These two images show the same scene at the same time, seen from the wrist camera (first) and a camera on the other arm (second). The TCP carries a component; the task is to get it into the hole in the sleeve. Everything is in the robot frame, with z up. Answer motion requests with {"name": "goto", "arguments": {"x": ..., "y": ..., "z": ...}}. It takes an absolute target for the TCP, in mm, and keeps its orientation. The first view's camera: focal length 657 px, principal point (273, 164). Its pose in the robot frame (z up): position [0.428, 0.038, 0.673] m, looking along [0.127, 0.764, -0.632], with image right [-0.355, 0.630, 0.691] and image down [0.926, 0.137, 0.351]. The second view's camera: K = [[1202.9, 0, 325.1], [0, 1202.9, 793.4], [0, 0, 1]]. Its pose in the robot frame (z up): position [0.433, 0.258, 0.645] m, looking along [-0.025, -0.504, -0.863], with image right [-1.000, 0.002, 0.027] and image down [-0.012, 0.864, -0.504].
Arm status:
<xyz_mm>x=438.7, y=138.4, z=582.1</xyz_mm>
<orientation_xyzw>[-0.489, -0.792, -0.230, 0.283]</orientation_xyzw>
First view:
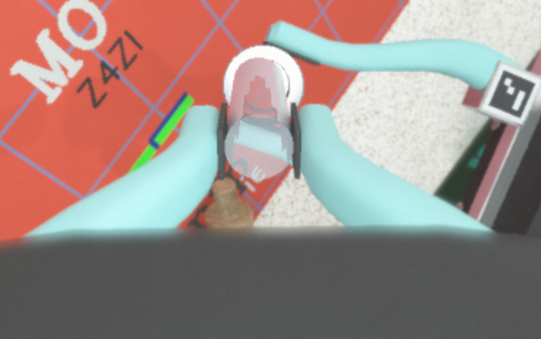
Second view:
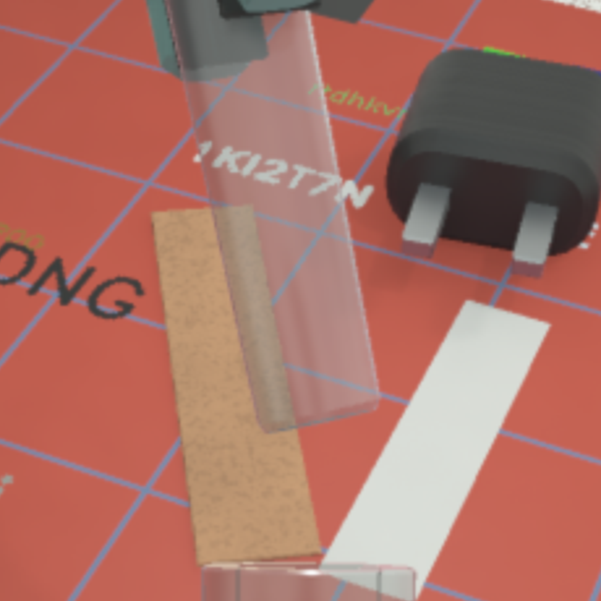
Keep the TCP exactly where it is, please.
{"name": "goto", "arguments": {"x": 438.7, "y": 138.4, "z": 582.1}}
